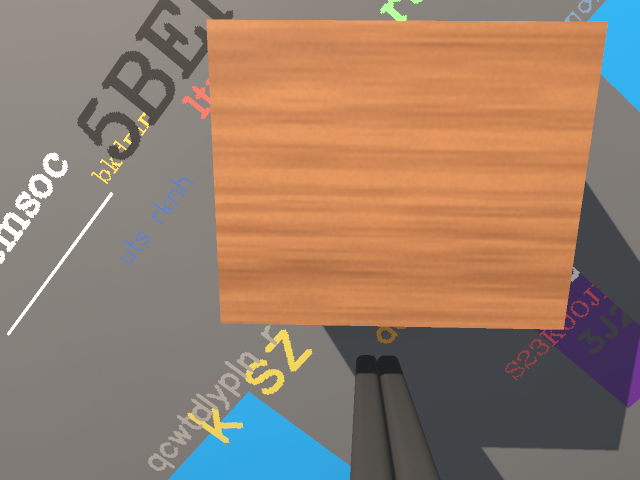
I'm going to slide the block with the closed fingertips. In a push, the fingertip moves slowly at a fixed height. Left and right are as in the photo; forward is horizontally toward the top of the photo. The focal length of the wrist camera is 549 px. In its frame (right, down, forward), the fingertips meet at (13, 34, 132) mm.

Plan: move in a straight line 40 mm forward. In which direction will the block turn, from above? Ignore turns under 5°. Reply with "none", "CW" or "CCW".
none
